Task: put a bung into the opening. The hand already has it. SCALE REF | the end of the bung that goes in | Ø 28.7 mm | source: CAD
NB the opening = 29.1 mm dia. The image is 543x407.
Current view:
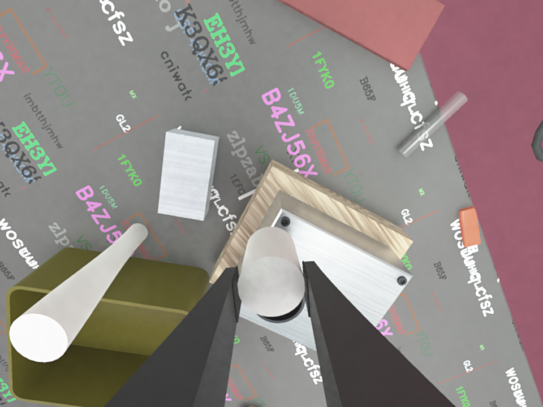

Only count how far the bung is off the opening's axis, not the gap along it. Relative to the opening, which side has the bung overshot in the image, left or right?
Left

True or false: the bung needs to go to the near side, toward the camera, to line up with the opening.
False

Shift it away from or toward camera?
Away

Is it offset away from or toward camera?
Toward
